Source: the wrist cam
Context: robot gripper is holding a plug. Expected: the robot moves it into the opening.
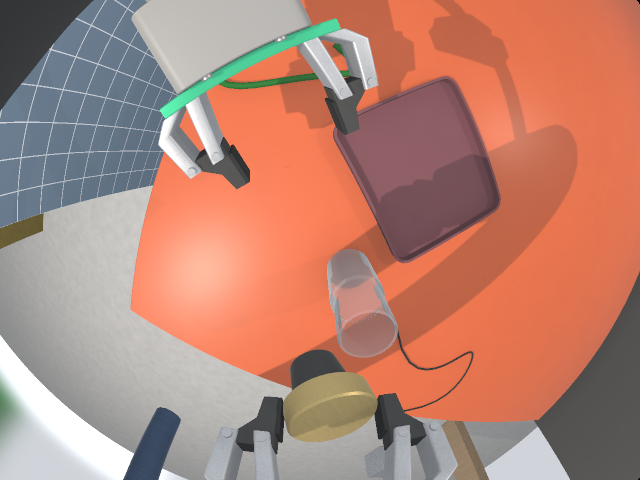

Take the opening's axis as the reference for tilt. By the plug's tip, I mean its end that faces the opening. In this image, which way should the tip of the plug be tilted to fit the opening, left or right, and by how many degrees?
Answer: Right, 15 degrees

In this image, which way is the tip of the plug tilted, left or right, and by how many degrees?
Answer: Left, 15 degrees

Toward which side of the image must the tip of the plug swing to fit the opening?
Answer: Right

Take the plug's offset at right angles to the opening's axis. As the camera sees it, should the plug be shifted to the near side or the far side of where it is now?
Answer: the near side

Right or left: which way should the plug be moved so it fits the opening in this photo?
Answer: right

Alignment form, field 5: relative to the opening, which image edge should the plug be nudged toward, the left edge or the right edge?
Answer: Right edge

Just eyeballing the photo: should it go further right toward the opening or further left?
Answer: It should go further right.

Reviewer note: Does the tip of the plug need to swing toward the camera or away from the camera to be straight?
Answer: The tip needs to swing 5° away from the camera.

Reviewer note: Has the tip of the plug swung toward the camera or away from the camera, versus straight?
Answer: The tip has swung 5° toward the camera.
